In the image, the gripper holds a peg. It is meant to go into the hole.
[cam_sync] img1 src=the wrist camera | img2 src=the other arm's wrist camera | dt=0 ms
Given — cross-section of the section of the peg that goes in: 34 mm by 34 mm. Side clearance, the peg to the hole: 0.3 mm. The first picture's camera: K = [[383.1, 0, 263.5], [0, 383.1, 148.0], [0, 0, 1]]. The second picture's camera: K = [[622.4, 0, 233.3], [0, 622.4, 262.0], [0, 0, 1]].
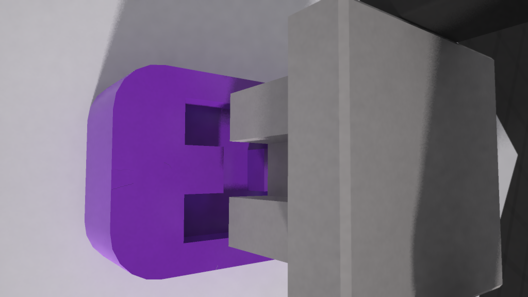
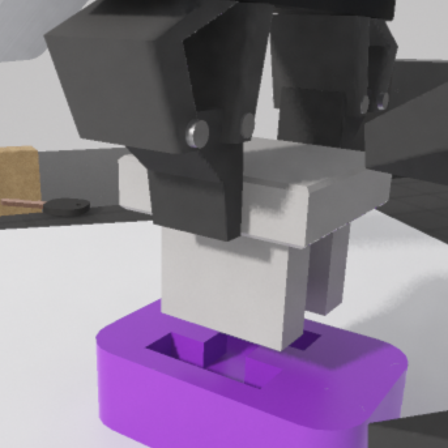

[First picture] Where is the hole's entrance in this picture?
(244, 169)
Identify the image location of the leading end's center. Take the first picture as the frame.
(287, 169)
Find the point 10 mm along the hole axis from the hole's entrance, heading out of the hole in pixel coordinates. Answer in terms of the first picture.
(267, 169)
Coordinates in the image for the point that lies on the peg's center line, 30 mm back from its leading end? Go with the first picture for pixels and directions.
(391, 168)
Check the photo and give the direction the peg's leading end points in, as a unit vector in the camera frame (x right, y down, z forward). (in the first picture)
[-0.60, 0.05, 0.80]
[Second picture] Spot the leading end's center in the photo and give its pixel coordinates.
(254, 307)
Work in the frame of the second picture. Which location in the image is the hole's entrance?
(236, 341)
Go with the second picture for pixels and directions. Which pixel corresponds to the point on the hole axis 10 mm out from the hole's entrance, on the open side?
(237, 307)
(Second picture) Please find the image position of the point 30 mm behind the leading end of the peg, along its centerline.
(260, 193)
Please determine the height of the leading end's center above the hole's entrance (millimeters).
11.4 mm
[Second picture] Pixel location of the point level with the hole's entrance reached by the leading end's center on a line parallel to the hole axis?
(252, 346)
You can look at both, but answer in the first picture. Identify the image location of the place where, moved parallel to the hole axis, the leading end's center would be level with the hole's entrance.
(260, 170)
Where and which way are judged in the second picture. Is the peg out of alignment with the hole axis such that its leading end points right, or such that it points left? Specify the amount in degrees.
0°
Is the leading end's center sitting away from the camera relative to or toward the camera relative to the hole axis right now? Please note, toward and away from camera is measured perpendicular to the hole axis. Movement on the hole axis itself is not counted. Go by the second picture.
toward
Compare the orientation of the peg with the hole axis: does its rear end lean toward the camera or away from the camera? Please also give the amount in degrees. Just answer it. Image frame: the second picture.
0°
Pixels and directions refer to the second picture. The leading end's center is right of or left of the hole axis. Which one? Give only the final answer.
right
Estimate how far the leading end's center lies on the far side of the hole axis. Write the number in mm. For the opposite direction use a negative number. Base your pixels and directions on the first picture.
+5.1
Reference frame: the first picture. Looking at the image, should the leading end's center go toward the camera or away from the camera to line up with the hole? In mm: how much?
toward, 5.1 mm
